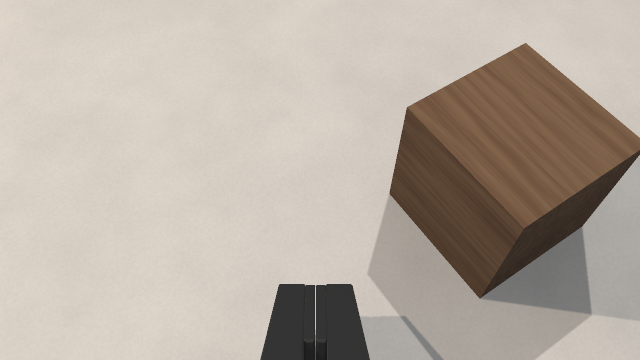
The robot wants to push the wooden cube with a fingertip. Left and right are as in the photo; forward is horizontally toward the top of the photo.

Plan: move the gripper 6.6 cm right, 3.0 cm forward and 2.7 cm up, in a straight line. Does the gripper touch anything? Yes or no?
Yes

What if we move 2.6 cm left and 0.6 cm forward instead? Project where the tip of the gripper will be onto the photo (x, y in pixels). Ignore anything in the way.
(216, 290)

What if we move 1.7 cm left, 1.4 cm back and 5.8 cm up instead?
(207, 268)

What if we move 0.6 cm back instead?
(315, 336)
